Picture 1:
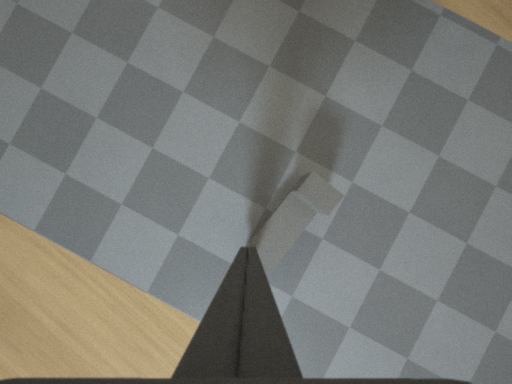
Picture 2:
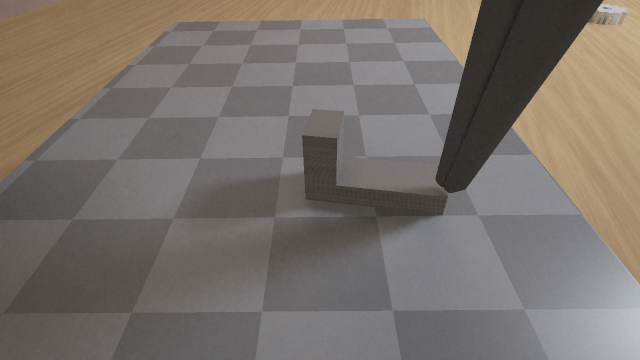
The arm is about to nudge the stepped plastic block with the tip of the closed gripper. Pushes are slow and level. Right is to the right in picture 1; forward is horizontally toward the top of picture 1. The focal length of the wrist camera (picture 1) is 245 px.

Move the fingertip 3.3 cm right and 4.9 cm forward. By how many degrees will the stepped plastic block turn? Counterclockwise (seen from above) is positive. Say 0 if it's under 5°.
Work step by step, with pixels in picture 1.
The push goes from (248, 252) to (293, 185).
In picture 1, it goes mostly up.
The center of mass is at (296, 212).
The push's line passes left of the center of mass.
Pushing up, left of the center of mass, turns it clockwise.
Answer: -14

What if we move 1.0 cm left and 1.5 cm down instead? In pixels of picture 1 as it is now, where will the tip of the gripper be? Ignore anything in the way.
(236, 248)

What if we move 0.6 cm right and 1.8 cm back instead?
(256, 277)

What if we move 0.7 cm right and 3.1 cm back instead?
(258, 295)
